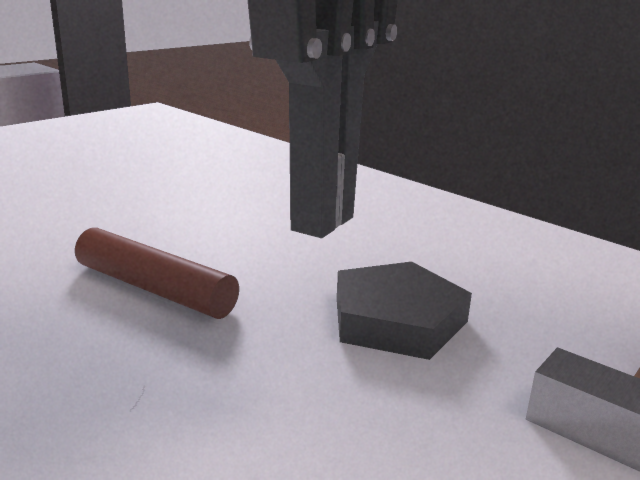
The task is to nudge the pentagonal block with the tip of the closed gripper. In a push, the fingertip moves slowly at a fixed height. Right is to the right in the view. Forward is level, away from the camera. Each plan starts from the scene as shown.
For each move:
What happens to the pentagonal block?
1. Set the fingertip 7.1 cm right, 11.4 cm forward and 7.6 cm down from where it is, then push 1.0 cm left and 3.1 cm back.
It slides, and turns clockwise by about 30° (seen from above).
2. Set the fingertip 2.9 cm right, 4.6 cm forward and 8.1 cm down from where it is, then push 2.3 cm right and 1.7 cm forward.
It slides, and turns counterclockwise by about 30° (seen from above).
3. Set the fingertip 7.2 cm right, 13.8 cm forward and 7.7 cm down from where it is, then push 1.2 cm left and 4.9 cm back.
It slides, and turns clockwise by about 25° (seen from above).
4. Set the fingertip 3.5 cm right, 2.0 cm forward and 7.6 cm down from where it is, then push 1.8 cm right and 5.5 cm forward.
It slides, and turns counterclockwise by about 30° (seen from above).
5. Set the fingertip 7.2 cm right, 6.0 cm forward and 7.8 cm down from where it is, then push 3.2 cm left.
It slides, and turns clockwise by about 25° (seen from above).
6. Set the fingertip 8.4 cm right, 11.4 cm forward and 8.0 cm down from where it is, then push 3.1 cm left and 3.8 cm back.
It slides, and turns clockwise by about 40° (seen from above).
